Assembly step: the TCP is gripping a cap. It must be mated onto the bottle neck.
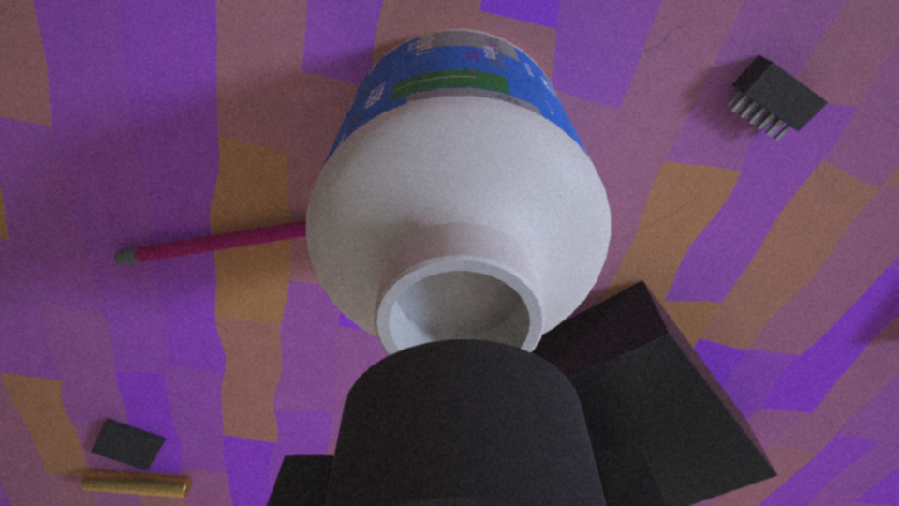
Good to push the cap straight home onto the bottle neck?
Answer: Yes. It's lined up and straight, so push it straight on.
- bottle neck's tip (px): [459, 326]
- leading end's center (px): [461, 422]
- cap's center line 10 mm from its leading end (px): [462, 466]
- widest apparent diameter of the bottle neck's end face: 165 px
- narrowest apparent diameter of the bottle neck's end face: 121 px
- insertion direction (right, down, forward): [0.01, -0.57, 0.82]
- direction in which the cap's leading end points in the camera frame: [0.01, -0.57, 0.82]
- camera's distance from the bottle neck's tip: 13.2 cm
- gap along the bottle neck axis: 29 mm
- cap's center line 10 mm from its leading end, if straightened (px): [462, 466]
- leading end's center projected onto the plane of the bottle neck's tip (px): [459, 326]
